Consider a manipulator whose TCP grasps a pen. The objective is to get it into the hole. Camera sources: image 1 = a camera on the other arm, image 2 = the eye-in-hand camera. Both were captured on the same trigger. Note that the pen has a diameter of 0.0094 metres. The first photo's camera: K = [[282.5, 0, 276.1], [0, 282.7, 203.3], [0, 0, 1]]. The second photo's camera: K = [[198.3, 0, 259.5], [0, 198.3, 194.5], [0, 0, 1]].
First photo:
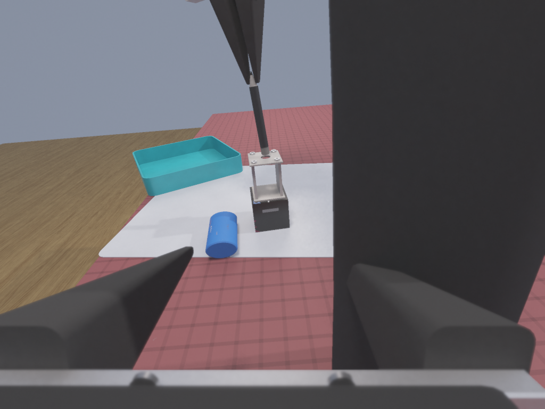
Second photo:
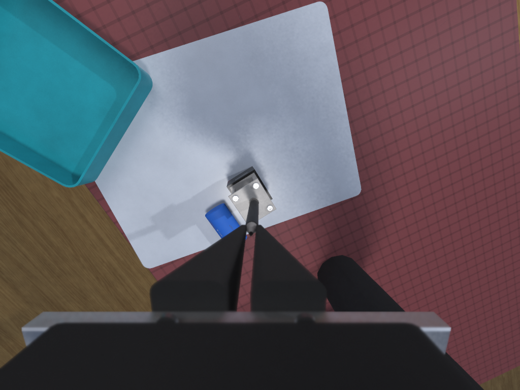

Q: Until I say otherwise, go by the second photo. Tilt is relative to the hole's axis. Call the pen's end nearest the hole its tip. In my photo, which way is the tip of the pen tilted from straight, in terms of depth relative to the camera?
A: Away from the camera
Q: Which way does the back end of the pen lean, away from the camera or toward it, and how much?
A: Toward the camera, 4.0 degrees.
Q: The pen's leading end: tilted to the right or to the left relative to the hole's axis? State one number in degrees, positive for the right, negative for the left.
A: 5.6
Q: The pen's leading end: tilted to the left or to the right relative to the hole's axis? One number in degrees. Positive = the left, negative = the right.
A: -5.6
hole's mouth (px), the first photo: [265, 157]
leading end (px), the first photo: [265, 154]
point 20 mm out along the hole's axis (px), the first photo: [263, 139]
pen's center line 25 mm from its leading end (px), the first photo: [261, 131]
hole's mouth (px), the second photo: [254, 202]
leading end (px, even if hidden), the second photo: [254, 202]
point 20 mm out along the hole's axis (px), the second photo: [255, 208]
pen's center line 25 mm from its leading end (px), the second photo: [253, 209]
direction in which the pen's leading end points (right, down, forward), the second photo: [0.00, -0.21, 0.98]
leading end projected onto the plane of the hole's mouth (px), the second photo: [254, 201]
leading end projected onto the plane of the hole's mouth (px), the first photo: [266, 156]
